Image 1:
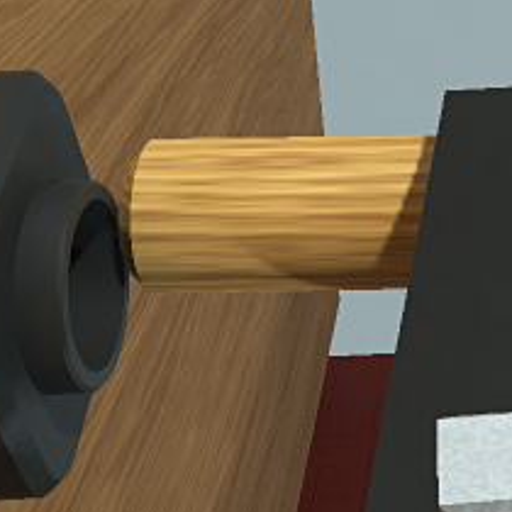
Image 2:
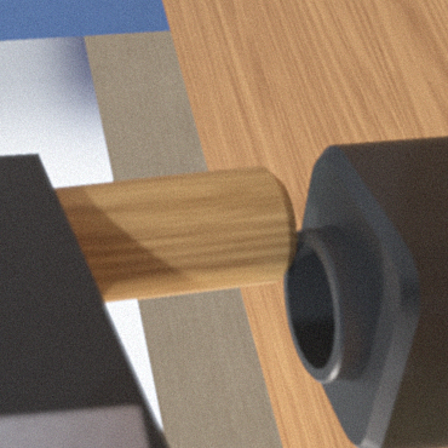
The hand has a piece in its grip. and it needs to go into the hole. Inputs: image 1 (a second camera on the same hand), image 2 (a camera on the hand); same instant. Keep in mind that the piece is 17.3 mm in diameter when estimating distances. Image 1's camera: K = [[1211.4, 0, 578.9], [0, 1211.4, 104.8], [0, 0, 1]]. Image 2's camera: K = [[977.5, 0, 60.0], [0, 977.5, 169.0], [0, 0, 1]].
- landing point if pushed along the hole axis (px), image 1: (134, 216)
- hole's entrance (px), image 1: (98, 284)
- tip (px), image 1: (137, 215)
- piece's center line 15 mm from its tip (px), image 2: (180, 233)
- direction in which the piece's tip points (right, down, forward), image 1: [-1.00, 0.01, -0.04]
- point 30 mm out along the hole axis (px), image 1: (395, 270)
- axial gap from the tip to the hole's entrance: 0.4 mm
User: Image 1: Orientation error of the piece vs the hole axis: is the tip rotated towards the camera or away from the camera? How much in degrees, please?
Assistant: 1.6 deg away
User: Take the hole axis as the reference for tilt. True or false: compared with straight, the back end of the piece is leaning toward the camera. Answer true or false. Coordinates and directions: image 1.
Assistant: true
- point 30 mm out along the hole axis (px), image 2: (96, 326)
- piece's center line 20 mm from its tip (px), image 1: (316, 213)
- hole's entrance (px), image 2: (309, 305)
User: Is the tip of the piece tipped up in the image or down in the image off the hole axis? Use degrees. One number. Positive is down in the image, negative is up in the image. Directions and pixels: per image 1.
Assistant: -1.7
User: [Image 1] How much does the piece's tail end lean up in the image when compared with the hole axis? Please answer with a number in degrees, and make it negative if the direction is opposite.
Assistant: -1.7
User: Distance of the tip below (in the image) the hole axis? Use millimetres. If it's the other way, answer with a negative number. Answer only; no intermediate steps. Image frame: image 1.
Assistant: -7.1
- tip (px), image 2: (278, 222)
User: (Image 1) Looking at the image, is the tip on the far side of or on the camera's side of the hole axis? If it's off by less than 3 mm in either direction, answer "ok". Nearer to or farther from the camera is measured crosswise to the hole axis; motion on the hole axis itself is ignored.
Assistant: far side
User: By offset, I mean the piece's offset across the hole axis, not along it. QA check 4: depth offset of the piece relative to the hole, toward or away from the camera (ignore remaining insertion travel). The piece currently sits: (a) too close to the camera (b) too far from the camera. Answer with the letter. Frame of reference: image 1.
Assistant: b
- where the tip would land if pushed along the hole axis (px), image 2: (281, 222)
